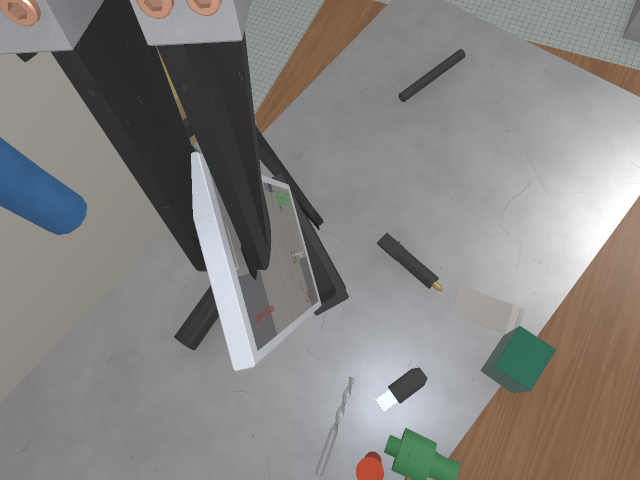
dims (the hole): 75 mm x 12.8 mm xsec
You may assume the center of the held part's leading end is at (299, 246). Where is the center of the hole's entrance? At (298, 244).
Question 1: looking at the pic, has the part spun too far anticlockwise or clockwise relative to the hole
clockwise
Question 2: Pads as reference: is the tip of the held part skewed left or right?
Right
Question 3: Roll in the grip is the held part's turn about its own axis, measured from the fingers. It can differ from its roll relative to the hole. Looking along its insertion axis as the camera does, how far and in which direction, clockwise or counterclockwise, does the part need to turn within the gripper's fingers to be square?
It needs to turn 14° clockwise in the fingers.
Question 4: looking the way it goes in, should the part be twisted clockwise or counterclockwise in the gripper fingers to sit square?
clockwise
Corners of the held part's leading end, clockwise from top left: (276, 187), (288, 184), (322, 306), (309, 309)
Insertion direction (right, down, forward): [-0.03, -0.02, 1.00]
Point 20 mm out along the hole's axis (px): (297, 246)
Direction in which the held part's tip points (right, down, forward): [0.18, -0.02, 0.98]
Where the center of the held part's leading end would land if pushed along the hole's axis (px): (299, 245)
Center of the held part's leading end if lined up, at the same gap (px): (297, 246)
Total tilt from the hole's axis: 12°
